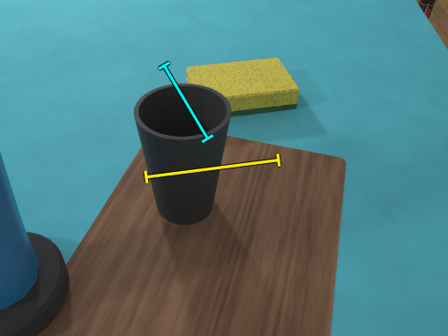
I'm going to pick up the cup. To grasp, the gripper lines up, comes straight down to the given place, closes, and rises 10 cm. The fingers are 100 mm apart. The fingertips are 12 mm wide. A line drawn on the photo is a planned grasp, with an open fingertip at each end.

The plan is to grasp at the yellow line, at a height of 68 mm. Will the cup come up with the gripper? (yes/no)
no
